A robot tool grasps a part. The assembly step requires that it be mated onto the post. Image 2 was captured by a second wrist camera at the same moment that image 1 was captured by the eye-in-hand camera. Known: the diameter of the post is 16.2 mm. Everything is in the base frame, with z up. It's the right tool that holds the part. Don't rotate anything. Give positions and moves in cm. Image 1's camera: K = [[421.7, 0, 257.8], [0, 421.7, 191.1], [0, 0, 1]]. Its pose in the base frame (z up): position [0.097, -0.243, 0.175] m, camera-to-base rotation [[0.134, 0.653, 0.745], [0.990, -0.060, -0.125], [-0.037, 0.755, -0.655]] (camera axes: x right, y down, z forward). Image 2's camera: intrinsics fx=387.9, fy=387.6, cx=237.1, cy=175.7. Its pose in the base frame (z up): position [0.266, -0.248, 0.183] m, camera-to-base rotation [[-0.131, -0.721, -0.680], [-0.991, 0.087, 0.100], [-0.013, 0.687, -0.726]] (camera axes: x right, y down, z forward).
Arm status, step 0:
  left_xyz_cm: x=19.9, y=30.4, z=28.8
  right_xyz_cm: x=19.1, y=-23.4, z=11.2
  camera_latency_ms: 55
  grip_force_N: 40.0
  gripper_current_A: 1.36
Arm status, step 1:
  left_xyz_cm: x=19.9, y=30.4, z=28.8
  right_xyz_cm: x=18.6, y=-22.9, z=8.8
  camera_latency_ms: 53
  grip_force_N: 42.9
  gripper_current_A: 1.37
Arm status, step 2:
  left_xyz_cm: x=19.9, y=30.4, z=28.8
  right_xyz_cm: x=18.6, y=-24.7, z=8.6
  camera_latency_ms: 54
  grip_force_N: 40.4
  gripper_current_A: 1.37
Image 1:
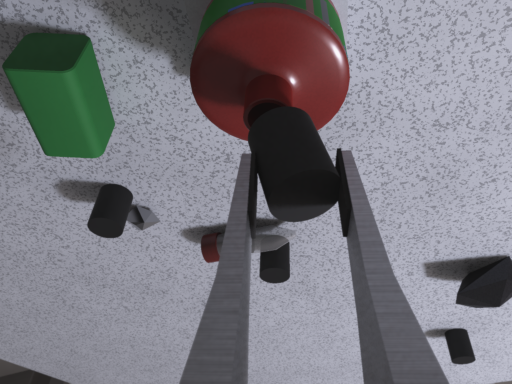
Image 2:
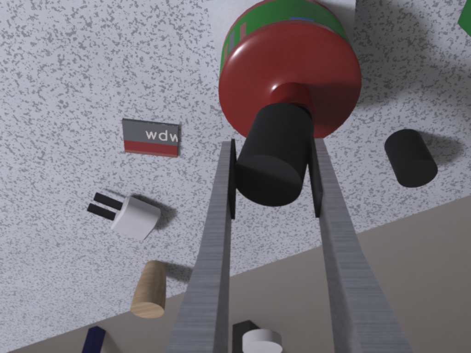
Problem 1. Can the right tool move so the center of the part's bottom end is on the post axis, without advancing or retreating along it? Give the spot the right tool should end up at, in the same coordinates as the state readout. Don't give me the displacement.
x=18.5, y=-25.1, z=8.6

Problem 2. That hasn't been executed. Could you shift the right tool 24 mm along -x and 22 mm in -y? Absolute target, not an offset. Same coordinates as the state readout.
x=16.2, y=-26.9, z=8.6

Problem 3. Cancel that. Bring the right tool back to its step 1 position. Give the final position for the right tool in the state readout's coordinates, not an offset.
x=18.6, y=-22.9, z=8.8
